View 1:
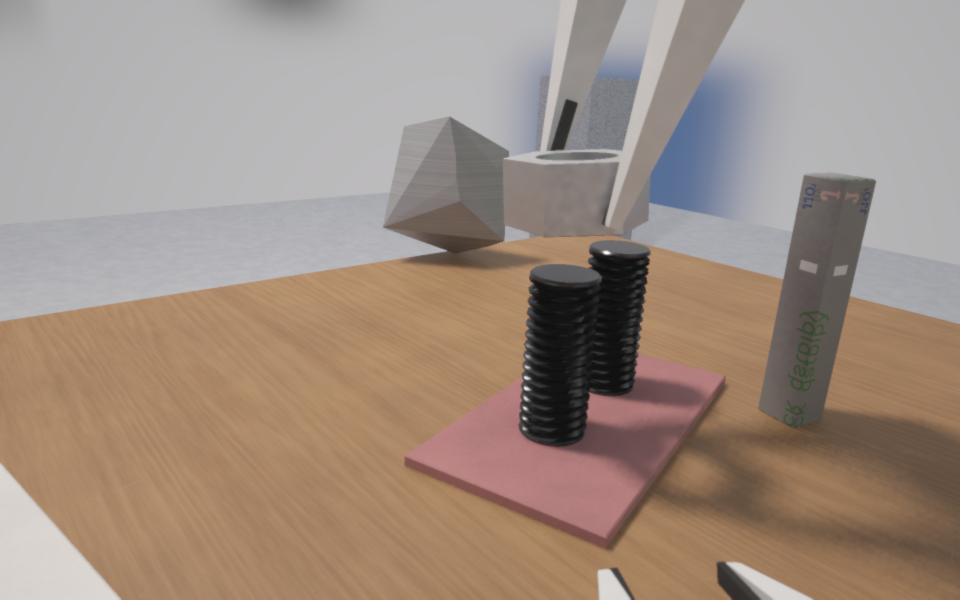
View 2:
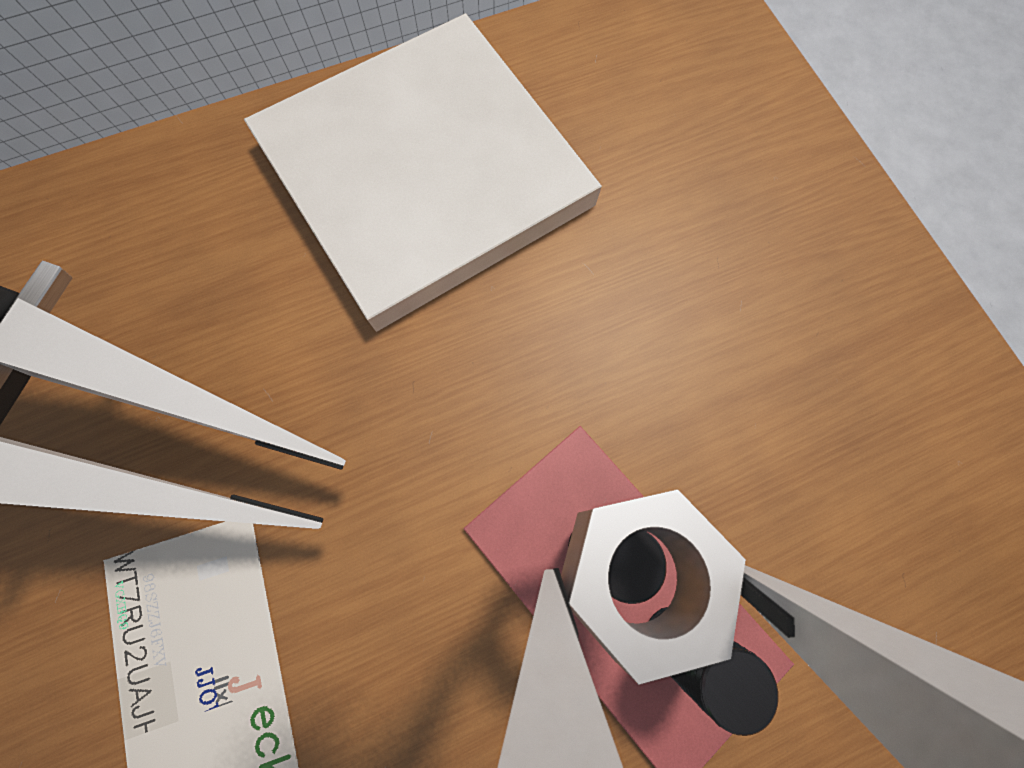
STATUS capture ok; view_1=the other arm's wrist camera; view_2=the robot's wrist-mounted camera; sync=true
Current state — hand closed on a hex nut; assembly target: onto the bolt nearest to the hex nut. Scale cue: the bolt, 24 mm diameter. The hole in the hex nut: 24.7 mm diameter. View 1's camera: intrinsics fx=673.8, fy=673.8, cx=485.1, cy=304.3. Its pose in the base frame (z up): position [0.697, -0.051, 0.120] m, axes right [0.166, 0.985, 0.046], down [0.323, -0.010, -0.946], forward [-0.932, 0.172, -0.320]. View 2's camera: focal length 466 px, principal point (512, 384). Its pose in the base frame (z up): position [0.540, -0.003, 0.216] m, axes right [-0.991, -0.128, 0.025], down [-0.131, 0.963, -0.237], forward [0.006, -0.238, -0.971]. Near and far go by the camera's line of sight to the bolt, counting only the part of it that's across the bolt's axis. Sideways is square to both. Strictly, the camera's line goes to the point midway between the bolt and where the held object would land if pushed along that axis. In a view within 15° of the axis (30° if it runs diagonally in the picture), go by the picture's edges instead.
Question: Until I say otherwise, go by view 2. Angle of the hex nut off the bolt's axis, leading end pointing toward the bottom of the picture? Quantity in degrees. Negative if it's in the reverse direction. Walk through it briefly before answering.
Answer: Leading end at (633, 574)
20 mm back along its center line: (658, 580)
If it were straight, that would be at (656, 587)
The difference has a component of 7.1 px toward the top of the picture
At about 4.36 px/mm, that's 7.1 / 4.36 = 1.6 mm
Its back end leans asin(1.6 / 20) = 5° that way, so its leading end points toward the bottom of the picture
So: +5
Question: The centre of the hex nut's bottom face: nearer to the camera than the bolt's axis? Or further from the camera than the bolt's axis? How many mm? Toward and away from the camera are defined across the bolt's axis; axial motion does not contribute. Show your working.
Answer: View 2: leading end at (633, 574), bolt at (631, 564)
View 1: leading end at (576, 223), bolt at (565, 272)
Let g be the gap along the axis, d the offset away from view 2's camera, and s the offset downward in view 2
s ≈ 2.1 mm
In view 2 it looks 1.4 mm out along the axis: 0.29 g + 0.96 d - 0.02 s = 1.4
In view 1 it looks 15.5 mm out along the axis: 0.96 g + 0.27 d - 0.01 s = 15.5
Solving: g = 17.2 mm, d = -3.7 mm
So: Nearer, 3.7 mm
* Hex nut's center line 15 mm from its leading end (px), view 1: (576, 174)
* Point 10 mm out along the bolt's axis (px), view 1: (568, 242)
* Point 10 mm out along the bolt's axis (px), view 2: (640, 569)
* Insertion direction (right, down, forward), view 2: [-0.03, 0.24, 0.97]
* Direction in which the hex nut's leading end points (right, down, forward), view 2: [-0.06, 0.31, 0.95]
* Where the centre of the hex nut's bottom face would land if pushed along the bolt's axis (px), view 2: (617, 565)
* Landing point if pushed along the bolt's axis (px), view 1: (571, 276)
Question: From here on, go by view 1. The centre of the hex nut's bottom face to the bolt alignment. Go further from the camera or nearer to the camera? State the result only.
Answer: Further
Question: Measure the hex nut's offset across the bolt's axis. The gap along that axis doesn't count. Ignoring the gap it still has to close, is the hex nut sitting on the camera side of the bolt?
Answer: Yes
